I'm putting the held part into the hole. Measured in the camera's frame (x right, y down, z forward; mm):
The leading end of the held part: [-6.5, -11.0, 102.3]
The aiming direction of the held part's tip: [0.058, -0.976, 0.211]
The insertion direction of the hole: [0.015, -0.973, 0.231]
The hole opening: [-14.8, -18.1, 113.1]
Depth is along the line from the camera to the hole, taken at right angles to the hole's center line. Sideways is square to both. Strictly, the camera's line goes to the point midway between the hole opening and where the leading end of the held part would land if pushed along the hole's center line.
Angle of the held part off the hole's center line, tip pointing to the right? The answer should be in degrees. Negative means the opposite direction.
+2.3

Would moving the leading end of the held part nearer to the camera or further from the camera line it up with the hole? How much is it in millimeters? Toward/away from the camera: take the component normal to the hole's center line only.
9.7 mm further

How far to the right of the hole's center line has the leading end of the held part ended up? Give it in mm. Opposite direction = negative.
+7.5

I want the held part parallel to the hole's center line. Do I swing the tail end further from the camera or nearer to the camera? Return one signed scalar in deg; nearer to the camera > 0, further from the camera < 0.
+1.4
